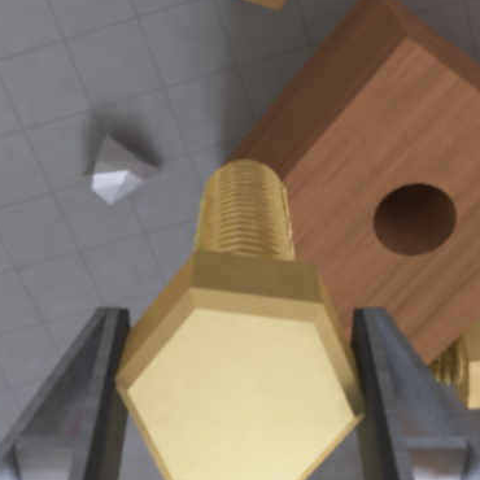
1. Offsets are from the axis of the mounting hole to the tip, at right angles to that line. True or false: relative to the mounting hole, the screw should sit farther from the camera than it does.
True
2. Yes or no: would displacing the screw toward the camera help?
No
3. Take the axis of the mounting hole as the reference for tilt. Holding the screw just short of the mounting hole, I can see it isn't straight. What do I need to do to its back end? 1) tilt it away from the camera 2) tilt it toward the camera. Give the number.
1
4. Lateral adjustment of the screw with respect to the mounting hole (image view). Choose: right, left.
Right
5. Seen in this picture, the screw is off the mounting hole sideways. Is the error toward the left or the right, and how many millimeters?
Toward the left, 38.9 mm
